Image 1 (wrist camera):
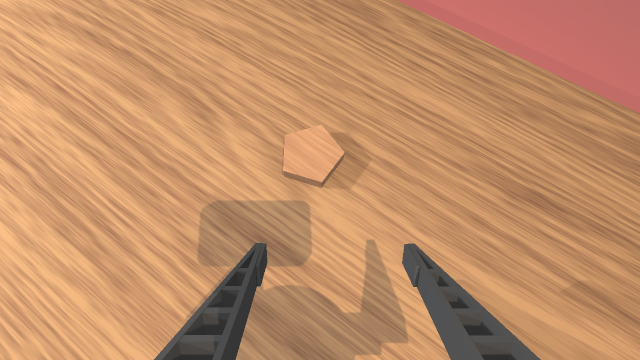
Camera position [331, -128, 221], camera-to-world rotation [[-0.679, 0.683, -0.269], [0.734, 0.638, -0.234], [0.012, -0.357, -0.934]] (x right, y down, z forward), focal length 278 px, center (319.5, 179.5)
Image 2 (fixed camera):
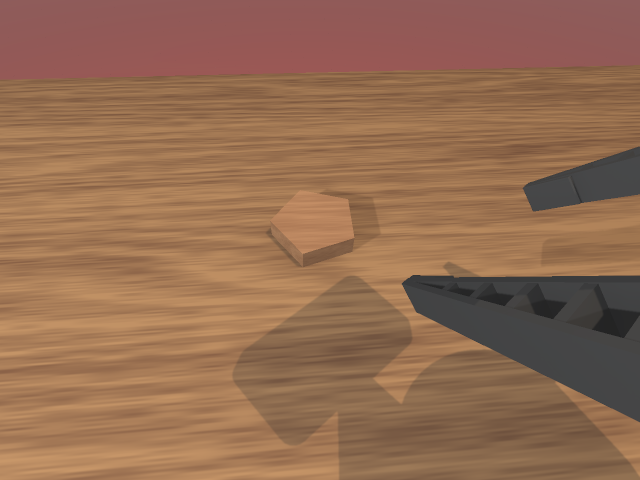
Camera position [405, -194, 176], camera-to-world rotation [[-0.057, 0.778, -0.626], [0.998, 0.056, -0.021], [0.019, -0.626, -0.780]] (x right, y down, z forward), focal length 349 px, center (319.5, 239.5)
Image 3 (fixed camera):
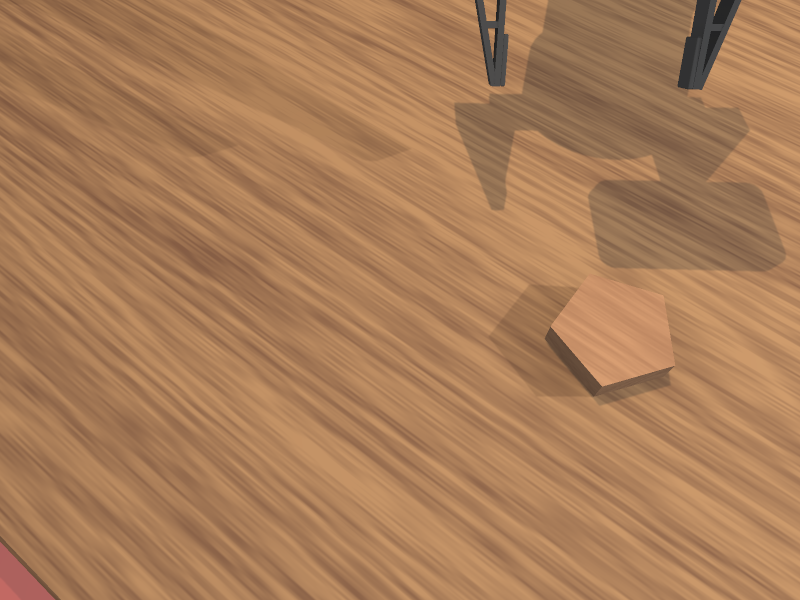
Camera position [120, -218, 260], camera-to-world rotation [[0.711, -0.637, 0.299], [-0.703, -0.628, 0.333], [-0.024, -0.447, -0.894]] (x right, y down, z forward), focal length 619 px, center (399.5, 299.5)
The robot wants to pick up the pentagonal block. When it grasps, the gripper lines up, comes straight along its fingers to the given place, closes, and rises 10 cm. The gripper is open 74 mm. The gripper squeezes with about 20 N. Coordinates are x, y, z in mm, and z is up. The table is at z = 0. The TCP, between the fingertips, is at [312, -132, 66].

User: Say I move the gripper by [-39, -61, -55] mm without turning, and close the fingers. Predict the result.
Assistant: It slips out of the fingers as they lift.

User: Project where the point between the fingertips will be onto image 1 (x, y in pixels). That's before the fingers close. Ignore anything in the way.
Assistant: [307, 172]

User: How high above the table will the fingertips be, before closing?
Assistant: 11 mm
